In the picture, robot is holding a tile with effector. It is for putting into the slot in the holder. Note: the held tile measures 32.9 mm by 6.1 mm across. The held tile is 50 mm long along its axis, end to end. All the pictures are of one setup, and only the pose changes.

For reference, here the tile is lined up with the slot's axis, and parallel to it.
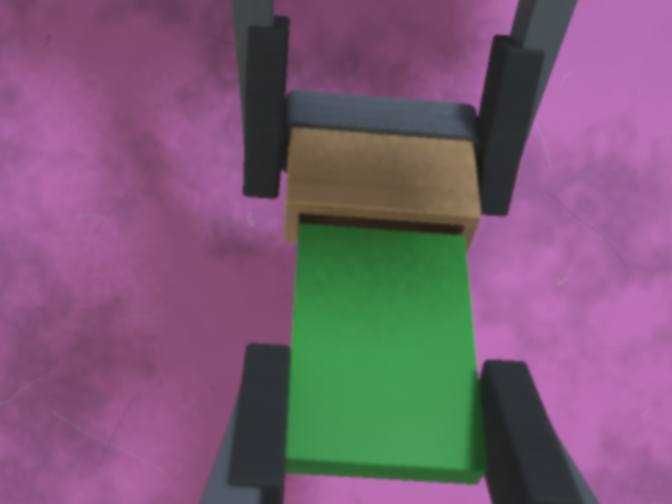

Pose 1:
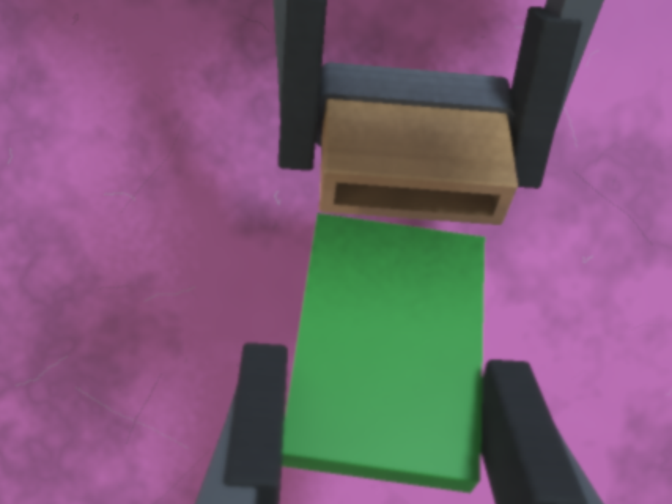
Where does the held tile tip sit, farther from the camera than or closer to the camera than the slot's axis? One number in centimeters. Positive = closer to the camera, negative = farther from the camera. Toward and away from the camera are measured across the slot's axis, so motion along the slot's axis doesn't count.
-0.02
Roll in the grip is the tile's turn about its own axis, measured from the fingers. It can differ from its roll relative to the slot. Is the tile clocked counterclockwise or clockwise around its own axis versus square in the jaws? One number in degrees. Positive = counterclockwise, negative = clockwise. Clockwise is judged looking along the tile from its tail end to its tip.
0.2
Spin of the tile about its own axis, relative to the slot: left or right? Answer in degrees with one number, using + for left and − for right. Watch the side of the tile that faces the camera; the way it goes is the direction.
0.0
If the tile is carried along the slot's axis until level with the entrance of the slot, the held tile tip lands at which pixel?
(397, 201)
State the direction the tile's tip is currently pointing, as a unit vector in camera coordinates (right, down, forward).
[0.12, -0.86, 0.49]

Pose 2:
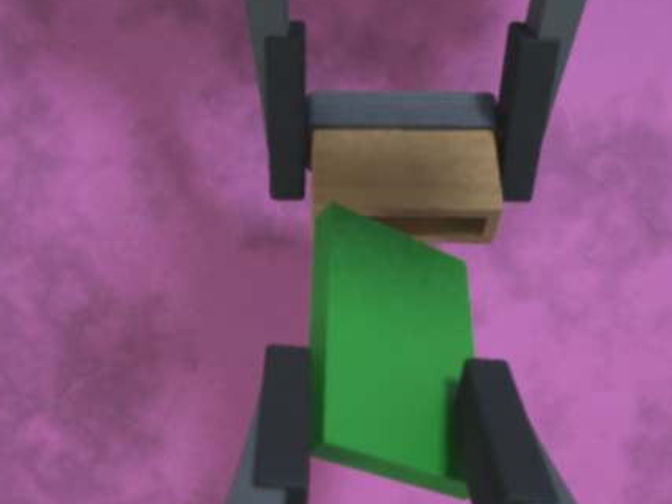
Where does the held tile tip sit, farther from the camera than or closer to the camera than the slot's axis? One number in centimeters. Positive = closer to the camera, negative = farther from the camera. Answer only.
0.30
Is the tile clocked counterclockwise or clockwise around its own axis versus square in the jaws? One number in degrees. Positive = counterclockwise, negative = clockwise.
-26.8
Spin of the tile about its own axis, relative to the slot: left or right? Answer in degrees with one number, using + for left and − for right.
-31.1
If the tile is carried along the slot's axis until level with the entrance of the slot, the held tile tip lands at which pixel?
(391, 217)
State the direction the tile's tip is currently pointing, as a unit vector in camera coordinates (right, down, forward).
[0.03, -0.84, 0.55]

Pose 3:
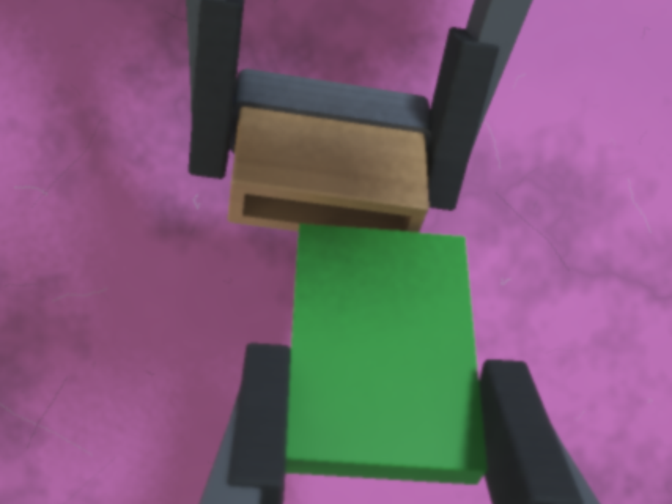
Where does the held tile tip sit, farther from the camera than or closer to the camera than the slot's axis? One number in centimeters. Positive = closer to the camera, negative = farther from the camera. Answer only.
-0.38
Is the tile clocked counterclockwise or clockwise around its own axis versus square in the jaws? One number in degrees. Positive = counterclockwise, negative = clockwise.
0.0
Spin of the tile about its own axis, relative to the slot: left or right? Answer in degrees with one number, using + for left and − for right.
4.8
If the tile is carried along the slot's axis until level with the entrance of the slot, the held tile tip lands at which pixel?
(380, 229)
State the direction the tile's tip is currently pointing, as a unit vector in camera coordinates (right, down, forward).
[0.03, -0.84, 0.55]

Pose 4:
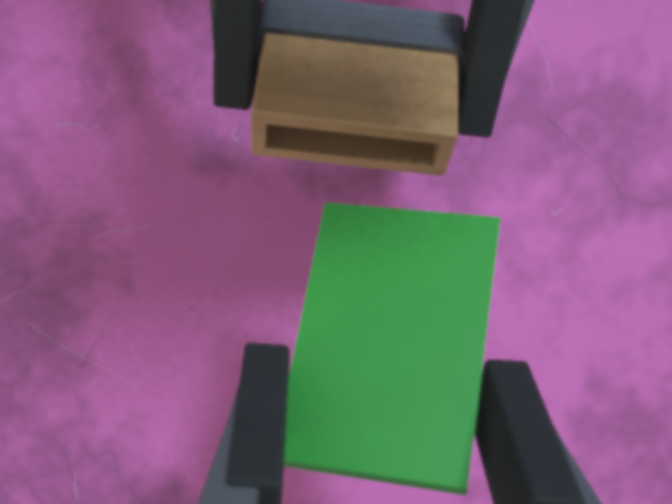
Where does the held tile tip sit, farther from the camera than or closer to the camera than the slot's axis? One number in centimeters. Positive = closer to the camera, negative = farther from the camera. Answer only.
-0.55
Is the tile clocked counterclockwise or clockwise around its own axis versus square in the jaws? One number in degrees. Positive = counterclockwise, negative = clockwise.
12.7
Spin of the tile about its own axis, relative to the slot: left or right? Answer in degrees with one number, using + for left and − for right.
11.7
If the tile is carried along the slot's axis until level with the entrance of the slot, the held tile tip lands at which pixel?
(413, 168)
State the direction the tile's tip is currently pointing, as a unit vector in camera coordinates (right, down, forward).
[0.18, -0.93, 0.32]

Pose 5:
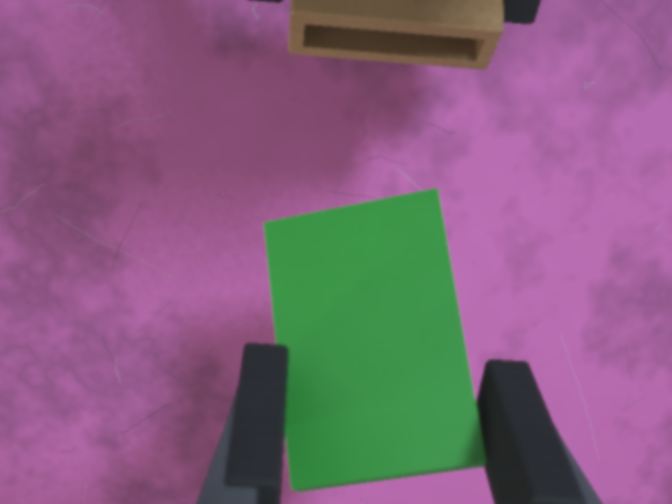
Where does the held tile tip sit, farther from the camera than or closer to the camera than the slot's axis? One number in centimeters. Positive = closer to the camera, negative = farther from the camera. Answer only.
-0.99
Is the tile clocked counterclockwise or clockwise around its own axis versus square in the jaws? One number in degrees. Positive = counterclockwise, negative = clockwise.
15.3
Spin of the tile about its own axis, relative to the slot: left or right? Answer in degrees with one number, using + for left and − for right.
15.2
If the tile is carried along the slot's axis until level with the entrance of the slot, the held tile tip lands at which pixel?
(357, 75)
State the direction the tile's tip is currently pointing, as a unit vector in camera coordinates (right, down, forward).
[-0.11, -0.95, 0.29]

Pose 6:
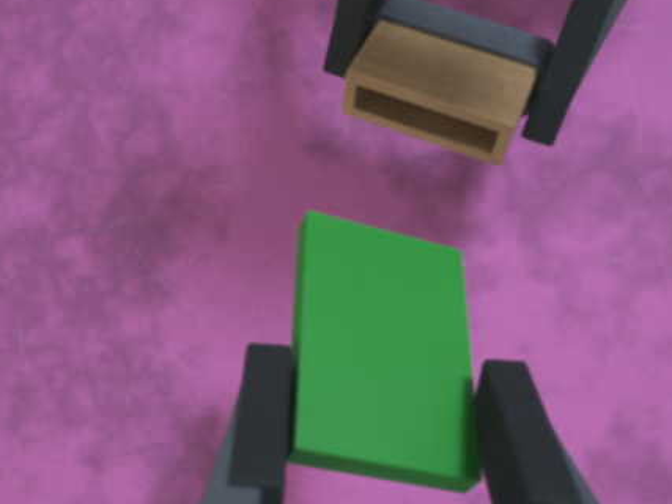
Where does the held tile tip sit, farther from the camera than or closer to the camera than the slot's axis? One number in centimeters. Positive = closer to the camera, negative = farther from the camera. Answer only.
-0.20
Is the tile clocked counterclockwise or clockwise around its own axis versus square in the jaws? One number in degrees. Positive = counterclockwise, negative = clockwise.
-14.8
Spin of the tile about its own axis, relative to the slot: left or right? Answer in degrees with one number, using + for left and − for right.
-14.8
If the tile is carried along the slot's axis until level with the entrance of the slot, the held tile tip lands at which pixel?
(433, 132)
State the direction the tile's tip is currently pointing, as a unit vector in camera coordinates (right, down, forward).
[0.03, -0.84, 0.55]

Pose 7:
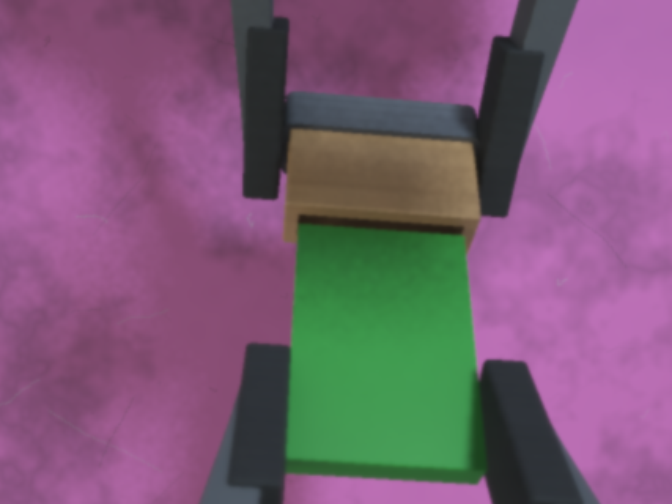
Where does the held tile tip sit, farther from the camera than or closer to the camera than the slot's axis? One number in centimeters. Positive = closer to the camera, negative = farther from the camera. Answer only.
0.00
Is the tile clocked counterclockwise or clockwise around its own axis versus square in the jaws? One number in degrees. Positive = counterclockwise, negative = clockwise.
0.0
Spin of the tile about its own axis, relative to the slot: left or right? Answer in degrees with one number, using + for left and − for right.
0.0
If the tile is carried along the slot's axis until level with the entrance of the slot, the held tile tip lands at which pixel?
(379, 230)
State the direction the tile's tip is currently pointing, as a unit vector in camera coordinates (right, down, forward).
[0.03, -0.84, 0.55]
